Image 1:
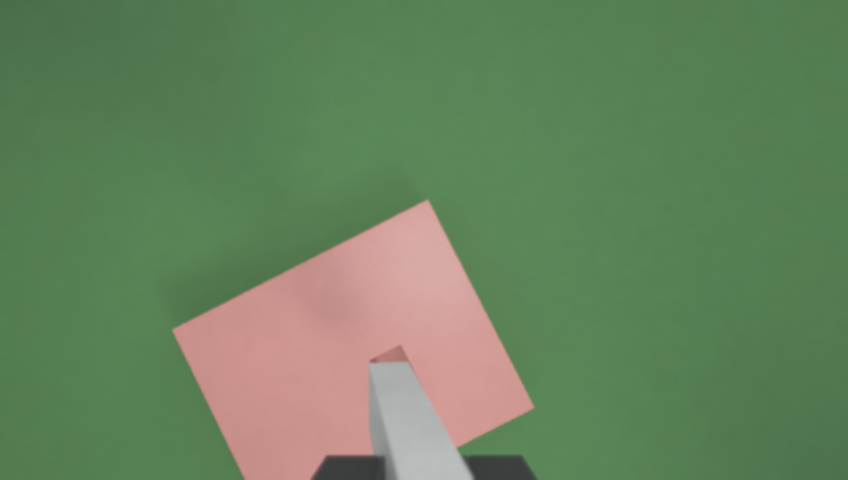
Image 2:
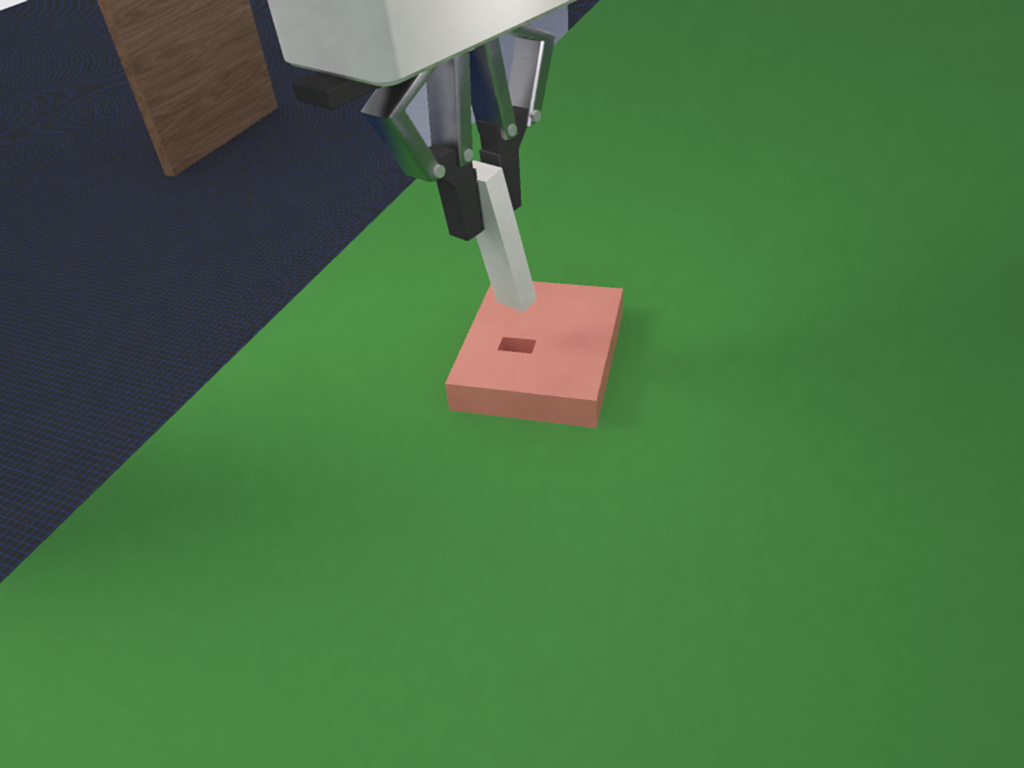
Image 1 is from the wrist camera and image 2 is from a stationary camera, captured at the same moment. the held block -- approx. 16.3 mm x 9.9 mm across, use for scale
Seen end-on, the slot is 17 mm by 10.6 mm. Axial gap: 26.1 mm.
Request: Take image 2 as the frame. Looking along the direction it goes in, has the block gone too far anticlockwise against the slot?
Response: No
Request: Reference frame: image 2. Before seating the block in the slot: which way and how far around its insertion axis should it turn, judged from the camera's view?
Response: counterclockwise 27°
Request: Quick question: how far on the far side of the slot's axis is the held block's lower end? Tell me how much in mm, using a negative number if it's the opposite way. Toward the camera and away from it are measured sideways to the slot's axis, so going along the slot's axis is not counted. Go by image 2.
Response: -0.4
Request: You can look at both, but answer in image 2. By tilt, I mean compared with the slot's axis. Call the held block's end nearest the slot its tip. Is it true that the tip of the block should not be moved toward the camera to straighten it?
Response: No
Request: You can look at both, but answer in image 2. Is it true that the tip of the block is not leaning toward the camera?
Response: Yes
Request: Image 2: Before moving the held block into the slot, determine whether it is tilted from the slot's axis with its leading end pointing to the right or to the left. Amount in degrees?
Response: Right, 9 degrees
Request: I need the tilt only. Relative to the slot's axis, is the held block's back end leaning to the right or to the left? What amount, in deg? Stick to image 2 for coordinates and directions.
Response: Left, 9 degrees
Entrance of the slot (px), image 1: x=397, y=377
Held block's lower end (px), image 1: x=388, y=394
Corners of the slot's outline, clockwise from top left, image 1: x=369, y=360, x=400, y=344, x=426, y=395, x=394, y=411
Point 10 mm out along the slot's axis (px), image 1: x=395, y=385
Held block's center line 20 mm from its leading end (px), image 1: x=397, y=421
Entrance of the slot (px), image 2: x=517, y=345
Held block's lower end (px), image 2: x=516, y=300
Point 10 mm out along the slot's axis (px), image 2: x=515, y=328
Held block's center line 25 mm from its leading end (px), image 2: x=504, y=258
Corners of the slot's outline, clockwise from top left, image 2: x=502, y=336, x=536, y=340, x=531, y=353, x=497, y=350
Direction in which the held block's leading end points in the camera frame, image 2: [0.22, 0.66, 0.71]
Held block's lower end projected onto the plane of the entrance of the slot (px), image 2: x=520, y=345
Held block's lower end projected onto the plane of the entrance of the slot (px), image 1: x=395, y=373
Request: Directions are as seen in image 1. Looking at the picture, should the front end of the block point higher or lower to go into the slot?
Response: lower
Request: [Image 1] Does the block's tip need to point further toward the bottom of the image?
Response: Yes
